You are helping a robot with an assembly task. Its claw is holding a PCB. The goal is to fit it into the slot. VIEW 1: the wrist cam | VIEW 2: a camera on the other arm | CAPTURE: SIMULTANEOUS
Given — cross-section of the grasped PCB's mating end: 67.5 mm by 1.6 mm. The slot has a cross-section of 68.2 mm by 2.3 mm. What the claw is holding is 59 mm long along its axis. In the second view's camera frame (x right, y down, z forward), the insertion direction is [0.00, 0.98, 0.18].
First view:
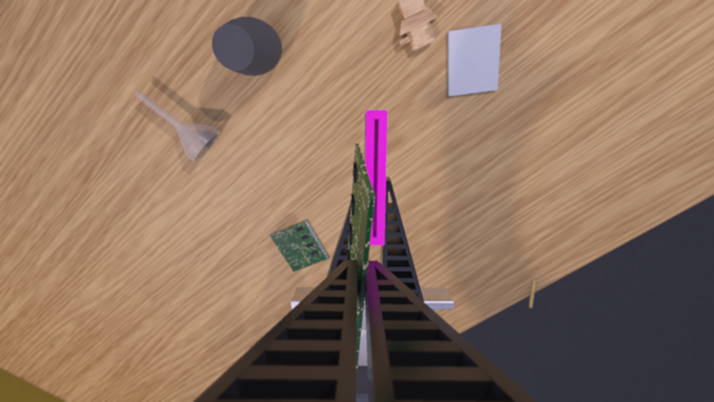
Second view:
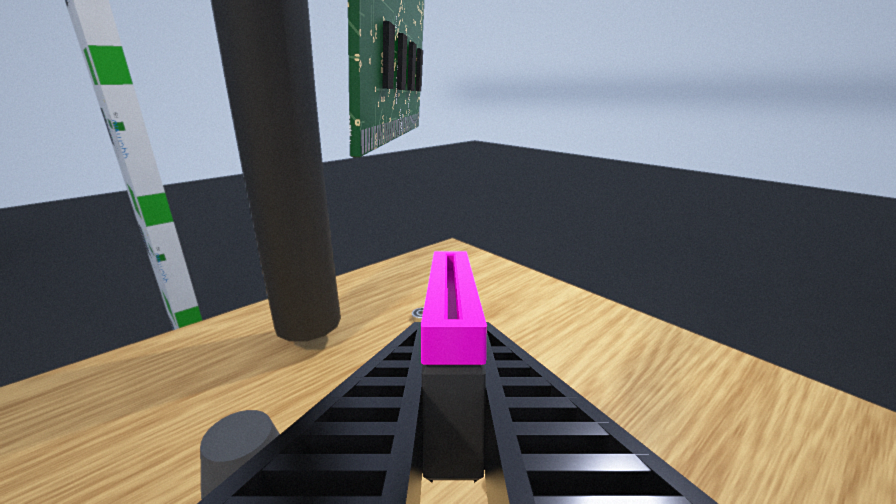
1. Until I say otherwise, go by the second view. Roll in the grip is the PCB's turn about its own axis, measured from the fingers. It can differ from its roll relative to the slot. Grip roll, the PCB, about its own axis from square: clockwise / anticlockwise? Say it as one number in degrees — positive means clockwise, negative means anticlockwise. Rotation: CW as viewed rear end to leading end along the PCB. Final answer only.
3.9
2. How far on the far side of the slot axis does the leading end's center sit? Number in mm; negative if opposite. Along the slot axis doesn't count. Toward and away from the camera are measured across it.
-10
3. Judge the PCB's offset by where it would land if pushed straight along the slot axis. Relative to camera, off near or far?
Near
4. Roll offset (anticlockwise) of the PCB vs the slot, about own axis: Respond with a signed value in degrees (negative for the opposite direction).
-3.5
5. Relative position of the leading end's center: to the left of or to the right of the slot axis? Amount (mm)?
13 mm left
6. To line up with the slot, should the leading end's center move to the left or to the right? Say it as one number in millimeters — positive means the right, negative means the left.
13
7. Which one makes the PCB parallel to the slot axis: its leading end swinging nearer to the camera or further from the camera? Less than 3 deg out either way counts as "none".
Nearer
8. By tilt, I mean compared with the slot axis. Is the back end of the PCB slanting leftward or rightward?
It slants rightward.
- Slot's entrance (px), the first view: (375,180)
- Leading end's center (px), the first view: (351,213)
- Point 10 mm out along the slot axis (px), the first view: (376,183)
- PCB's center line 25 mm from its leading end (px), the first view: (355,240)
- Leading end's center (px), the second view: (395,136)
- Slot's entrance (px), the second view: (451,276)
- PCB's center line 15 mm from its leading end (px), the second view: (397,64)
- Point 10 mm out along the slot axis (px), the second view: (451,239)
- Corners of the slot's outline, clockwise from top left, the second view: (447,254), (453,254), (459,317), (447,317)
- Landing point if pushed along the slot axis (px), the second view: (399,285)
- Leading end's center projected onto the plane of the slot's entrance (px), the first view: (353,198)
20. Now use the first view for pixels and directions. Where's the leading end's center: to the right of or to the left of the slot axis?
Left
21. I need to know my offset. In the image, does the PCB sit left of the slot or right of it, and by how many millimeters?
Left of it, 13 mm
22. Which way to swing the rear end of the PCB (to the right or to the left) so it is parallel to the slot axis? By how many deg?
4.2 deg left
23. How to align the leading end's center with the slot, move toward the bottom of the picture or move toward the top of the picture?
Up
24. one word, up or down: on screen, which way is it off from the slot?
down
